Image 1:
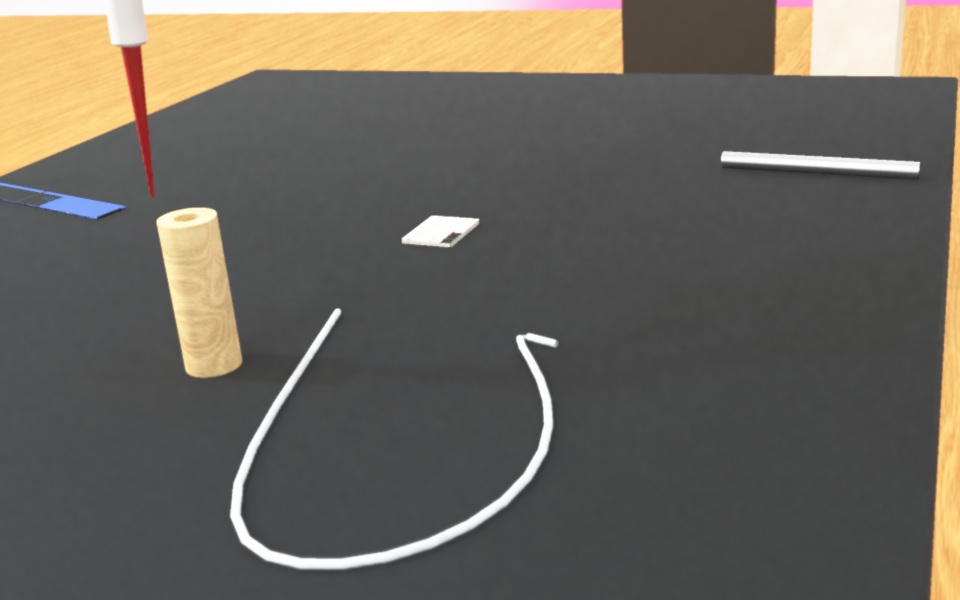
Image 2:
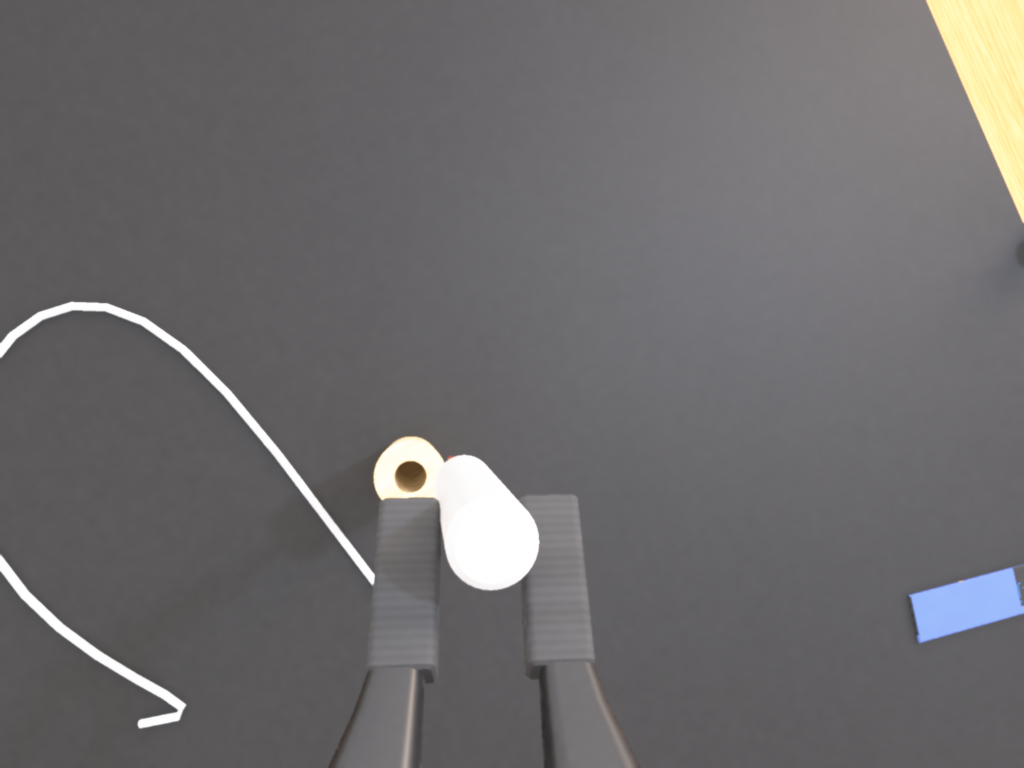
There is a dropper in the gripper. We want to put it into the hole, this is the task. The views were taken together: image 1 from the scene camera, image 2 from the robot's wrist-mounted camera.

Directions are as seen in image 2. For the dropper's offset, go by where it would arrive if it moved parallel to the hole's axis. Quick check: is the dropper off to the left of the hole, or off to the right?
It's off to the right.

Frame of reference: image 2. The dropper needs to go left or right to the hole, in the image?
Left

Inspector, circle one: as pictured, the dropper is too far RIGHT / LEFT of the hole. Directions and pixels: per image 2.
Right

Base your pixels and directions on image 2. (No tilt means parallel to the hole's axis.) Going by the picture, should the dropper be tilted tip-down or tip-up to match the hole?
tip-down

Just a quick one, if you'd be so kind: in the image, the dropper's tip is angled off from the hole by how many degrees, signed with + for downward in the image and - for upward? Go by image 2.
-2.7°

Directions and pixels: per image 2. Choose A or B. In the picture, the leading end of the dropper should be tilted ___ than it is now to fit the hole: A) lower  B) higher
A

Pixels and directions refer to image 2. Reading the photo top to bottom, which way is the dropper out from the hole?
Toward the top

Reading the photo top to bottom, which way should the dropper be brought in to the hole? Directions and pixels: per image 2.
Toward the bottom
